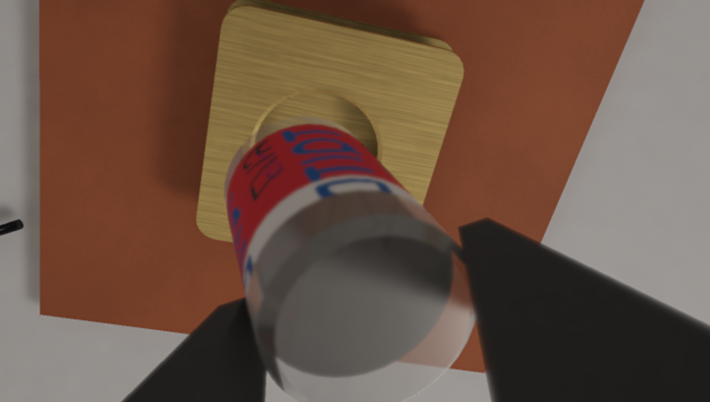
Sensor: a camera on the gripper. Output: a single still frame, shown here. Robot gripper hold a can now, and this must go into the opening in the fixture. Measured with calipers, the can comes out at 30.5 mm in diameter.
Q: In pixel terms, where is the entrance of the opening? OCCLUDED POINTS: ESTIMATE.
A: (316, 153)
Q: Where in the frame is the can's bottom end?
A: (299, 188)
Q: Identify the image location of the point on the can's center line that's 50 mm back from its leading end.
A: (368, 315)
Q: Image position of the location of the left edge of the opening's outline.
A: (254, 156)
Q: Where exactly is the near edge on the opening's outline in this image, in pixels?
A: (314, 93)
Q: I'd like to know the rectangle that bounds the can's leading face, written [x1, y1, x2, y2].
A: [233, 123, 362, 247]
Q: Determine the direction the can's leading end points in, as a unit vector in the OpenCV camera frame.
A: [-0.25, -0.41, 0.88]
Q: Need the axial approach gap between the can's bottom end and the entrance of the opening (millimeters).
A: 39.3 mm
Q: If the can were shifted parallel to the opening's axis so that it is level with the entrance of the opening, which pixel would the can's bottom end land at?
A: (298, 120)
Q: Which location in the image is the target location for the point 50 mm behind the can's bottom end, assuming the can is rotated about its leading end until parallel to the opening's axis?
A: (301, 348)
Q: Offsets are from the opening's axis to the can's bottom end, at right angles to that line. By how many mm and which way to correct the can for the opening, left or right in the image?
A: 4.2 mm right
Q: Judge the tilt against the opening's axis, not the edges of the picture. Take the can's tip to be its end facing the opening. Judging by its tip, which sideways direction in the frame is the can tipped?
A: Left
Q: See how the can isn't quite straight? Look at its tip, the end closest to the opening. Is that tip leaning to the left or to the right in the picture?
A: Left
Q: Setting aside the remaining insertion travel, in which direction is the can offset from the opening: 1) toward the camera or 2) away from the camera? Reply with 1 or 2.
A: 1
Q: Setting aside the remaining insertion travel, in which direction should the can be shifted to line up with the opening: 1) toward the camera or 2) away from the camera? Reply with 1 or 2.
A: 2
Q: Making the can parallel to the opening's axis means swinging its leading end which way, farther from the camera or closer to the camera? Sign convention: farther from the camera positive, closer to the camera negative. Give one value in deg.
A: -5
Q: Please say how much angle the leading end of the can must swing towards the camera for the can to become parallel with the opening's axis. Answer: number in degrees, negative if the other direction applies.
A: 5
